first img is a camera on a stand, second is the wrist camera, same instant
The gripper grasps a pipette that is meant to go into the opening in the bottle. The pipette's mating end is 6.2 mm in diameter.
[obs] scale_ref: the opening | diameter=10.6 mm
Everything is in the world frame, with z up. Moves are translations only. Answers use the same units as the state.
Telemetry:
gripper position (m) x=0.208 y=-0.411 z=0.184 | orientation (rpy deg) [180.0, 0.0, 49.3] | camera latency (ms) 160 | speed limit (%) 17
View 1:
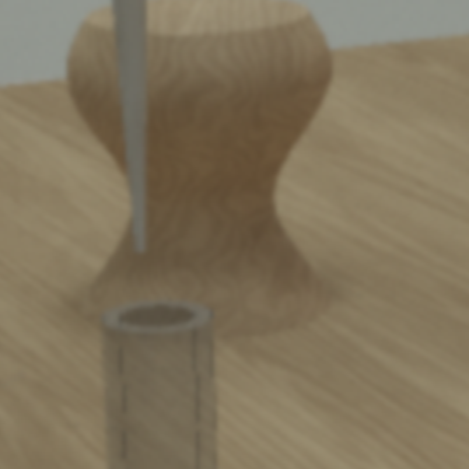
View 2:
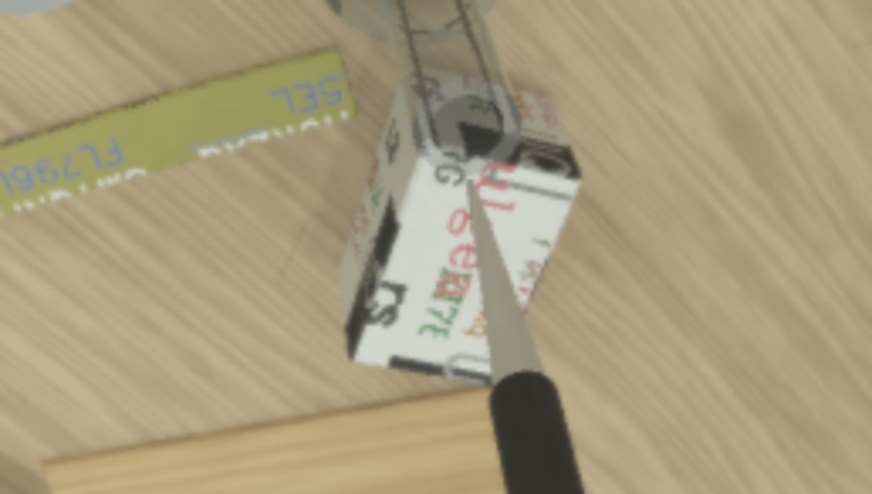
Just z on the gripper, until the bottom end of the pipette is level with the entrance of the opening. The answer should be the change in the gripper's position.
x=0.000 y=0.000 z=-0.010
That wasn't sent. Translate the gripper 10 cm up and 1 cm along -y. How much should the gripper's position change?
x=0.000 y=-0.010 z=0.100
